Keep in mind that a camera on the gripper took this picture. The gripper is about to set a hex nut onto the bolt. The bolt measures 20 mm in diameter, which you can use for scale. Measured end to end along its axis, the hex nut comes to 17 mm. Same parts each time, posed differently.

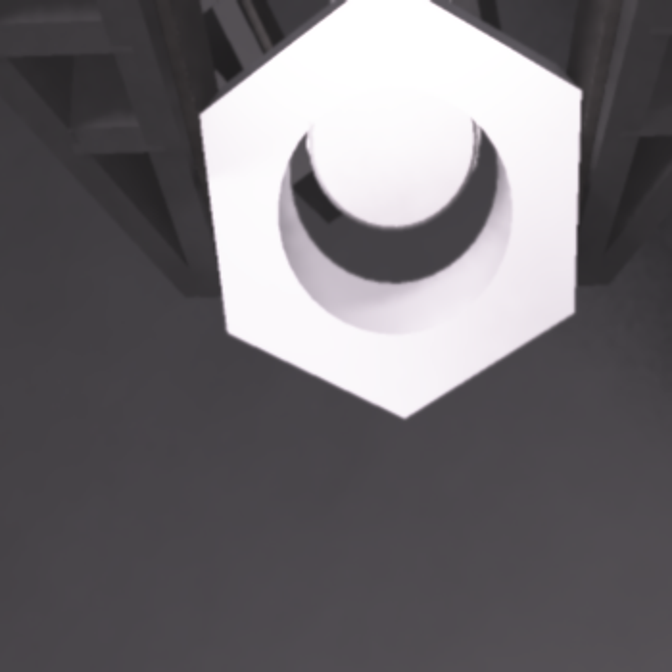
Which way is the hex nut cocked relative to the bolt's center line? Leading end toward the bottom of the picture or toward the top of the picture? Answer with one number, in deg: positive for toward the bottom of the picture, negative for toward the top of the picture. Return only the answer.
0.0
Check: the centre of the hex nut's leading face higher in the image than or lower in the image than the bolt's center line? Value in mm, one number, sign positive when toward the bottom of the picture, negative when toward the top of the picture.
0.0
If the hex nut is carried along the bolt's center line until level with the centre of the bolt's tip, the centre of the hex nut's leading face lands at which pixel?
(393, 142)
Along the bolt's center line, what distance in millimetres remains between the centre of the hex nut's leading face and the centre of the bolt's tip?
Can't tell exactly when looking along the axis: probably 15 to 31 mm. A look from the side would help.

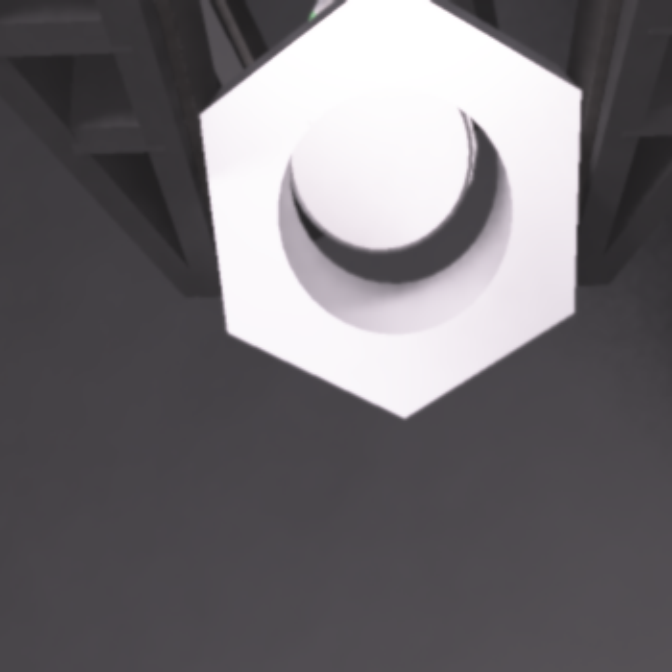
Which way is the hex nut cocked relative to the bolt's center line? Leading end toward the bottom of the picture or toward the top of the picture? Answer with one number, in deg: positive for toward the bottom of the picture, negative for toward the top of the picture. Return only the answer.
0.0
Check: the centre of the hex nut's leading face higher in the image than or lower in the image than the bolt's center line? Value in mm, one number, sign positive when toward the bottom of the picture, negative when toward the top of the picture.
1.2
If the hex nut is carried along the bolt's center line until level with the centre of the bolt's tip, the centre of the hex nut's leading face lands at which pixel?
(393, 169)
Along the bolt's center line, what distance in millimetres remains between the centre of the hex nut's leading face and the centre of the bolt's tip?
Can't tell exactly when looking along the axis: probably 0 to 15 mm. A look from the side would help.

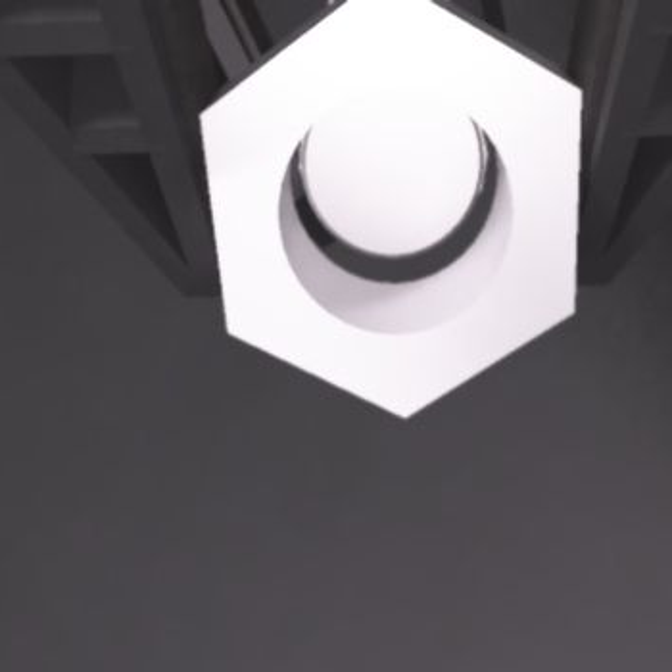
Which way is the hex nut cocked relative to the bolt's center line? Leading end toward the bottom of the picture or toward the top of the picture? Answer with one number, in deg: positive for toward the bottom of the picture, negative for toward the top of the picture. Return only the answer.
0.0
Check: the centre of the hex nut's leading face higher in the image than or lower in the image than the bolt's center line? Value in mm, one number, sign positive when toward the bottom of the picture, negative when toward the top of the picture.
0.0
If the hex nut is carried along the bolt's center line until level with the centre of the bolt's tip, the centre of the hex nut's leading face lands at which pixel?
(393, 164)
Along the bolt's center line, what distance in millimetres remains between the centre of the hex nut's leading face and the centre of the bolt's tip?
Can't tell exactly when looking along the axis: probably 3 to 17 mm. A look from the side would help.

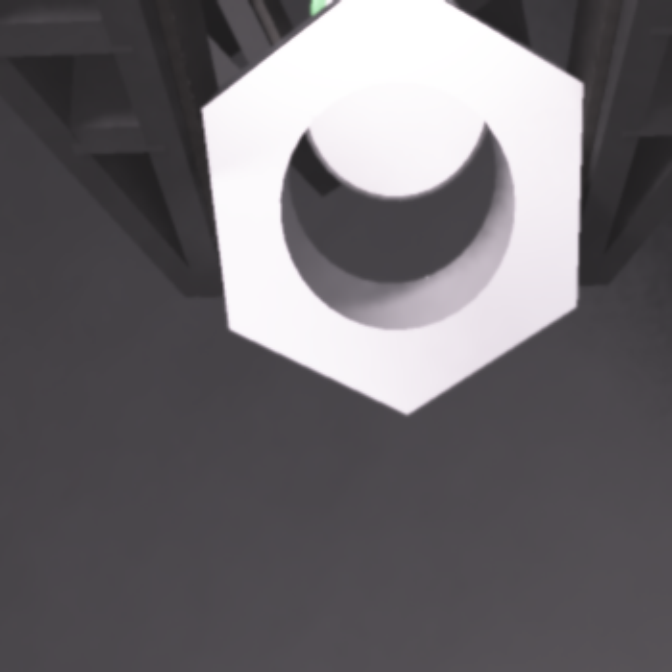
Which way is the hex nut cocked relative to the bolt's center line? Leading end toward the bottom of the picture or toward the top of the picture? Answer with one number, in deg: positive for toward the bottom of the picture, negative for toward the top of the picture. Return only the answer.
1.4
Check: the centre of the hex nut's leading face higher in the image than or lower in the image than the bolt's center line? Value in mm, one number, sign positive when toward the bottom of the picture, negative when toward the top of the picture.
6.7
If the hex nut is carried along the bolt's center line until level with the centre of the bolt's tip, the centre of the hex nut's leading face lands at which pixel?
(392, 171)
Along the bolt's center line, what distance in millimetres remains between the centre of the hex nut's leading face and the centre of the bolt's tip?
Can't tell exactly when looking along the axis: probably 0 to 13 mm. A look from the side would help.
